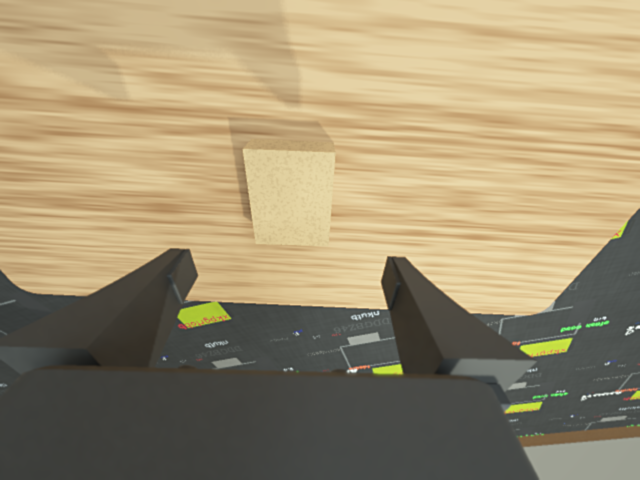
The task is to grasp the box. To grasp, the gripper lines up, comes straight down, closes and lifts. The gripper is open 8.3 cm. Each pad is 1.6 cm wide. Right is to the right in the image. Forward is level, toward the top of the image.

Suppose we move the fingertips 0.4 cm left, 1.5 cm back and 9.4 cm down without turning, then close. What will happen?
It's held firmly, and lifts cleanly.

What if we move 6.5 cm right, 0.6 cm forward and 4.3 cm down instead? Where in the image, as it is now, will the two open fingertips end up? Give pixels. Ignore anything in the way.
(338, 204) and (484, 210)

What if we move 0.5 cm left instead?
(182, 262) and (371, 269)

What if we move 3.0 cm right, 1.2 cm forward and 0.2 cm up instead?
(259, 243) and (461, 251)

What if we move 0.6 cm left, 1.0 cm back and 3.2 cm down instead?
(212, 237) and (358, 243)

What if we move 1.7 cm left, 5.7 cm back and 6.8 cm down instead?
(229, 259) and (334, 263)

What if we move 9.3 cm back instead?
(236, 370) and (362, 373)

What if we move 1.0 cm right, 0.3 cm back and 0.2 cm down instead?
(221, 264) and (404, 271)

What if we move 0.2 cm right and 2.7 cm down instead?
(220, 228) and (377, 234)
